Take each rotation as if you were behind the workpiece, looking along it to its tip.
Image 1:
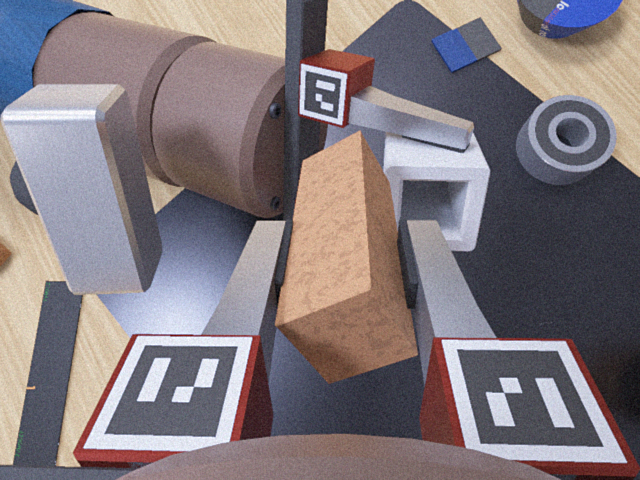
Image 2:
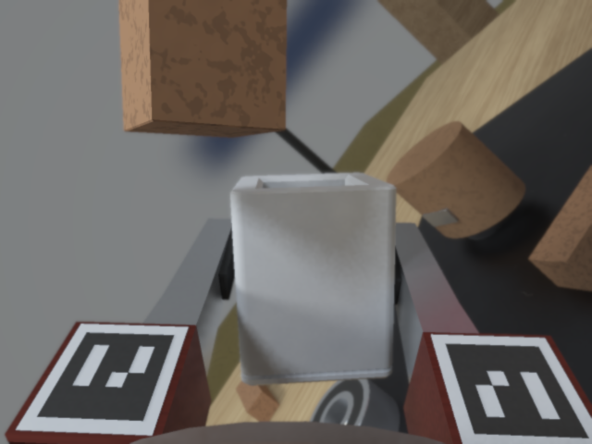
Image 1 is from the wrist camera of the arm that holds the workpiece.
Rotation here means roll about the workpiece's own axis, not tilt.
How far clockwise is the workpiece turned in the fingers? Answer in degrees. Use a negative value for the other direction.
-28.9
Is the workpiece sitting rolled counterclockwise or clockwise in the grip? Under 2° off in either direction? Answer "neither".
counterclockwise
